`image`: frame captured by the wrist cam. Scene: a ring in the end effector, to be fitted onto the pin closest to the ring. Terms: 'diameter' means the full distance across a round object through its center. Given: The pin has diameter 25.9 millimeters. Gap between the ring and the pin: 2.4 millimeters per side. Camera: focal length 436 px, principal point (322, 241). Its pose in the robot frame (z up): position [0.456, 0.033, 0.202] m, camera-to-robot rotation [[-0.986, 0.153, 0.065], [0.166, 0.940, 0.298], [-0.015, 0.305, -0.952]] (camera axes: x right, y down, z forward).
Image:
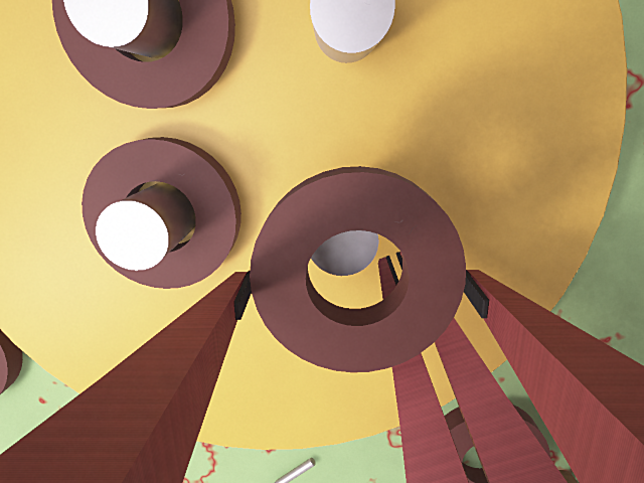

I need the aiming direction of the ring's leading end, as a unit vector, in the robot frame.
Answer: [-0.01, 0.00, -1.00]
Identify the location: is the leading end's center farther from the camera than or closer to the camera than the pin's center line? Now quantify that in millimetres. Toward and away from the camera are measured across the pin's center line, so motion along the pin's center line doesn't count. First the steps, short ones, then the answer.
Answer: Leading end at (355, 265), pin at (342, 242)
Gap along the axis ≈ 16.7 mm
Pushed straight on, it lands at (352, 249)
Its miss has a component of 7.8 px farther from the camera
Scale that way ≈ 2.64 px/mm
Offset = 7.8 / 2.64 = 3.0 mm
Final answer: Farther, 3.0 mm
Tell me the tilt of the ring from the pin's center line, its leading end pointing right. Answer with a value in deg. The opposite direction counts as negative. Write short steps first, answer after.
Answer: Leading end at (355, 265)
10 mm back along its center line: (356, 277)
If it were straight, that would be at (357, 277)
The difference has a component of 0.2 px left
At about 3.33 px/mm, that's 0.2 / 3.33 = 0.1 mm
Its rear end leans asin(0.1 / 10) = 1° that way, so its leading end points right
Final answer: 1
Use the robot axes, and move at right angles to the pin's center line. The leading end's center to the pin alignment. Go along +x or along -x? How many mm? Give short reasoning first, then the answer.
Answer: Move right ≈ -3.2 mm, along [-1.00, 0.03, 0.00]
Move farther from the camera ≈ -2.9 mm, along [0.03, 1.00, 0.00]
x: -3.2 × -1.0 + -2.9 × 0.03 = 3.1 mm
Final answer: +x, 3.1 mm
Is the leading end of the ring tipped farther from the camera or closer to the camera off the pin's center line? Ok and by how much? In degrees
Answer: 0°
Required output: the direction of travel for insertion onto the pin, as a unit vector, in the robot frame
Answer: [0.00, 0.00, -1.00]
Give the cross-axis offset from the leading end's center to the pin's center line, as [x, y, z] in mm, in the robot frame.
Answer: [3.1, -3.0, 0.0]
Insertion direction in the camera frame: [0.01, -0.30, 0.95]
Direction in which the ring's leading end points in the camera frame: [0.02, -0.31, 0.95]
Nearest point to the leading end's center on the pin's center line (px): (344, 258)
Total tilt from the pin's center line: 0°
